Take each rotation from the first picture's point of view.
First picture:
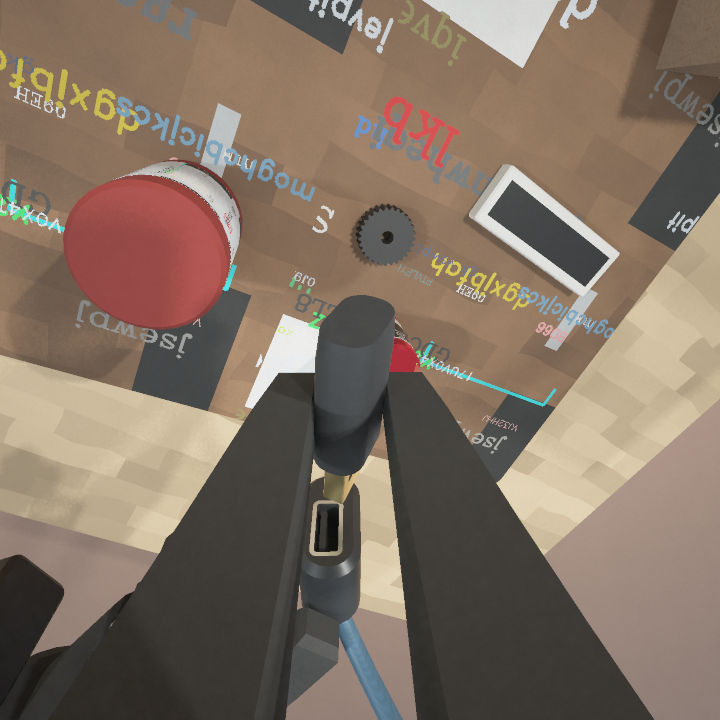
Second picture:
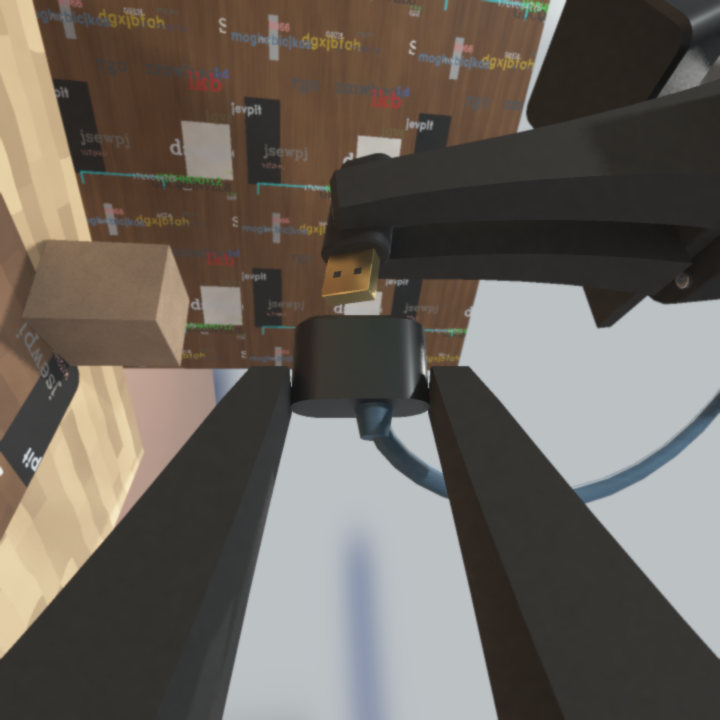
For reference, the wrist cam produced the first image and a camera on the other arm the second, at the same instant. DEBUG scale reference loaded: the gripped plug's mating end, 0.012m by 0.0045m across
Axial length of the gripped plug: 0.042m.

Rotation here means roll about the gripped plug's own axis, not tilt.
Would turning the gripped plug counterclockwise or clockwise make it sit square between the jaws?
Counterclockwise
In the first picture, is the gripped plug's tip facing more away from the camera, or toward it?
Away
